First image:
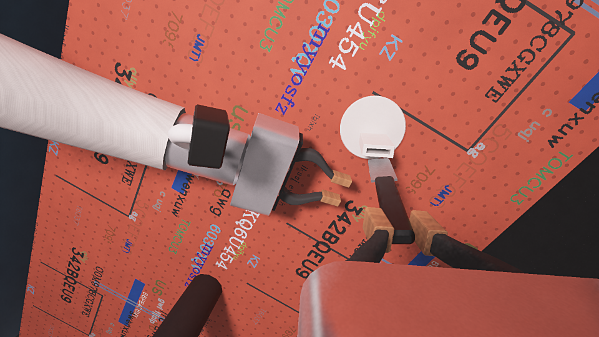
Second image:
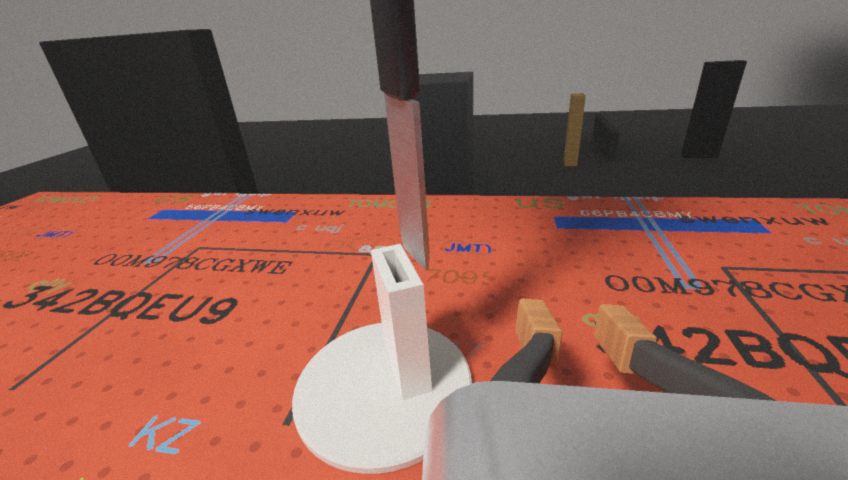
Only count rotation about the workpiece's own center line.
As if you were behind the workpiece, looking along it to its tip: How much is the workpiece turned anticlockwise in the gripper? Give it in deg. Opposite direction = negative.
+12
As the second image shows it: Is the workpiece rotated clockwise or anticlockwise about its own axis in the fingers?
anticlockwise
